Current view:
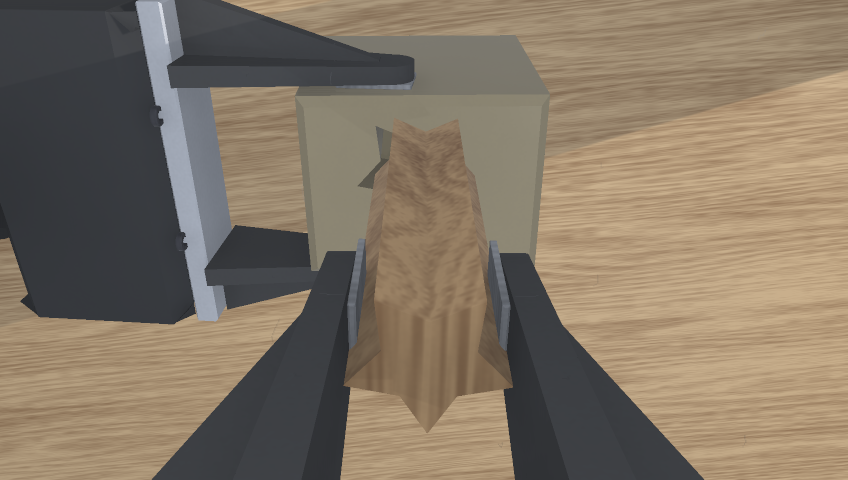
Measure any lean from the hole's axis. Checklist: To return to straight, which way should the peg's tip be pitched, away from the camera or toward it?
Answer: The tip should be pitched 2° toward the camera.

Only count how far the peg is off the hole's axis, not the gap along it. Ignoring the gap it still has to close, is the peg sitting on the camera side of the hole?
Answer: Yes

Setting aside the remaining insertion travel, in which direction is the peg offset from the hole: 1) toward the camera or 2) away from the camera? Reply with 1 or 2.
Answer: 1

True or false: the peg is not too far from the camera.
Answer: True

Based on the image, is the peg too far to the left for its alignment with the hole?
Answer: No

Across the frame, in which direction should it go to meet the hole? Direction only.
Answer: left
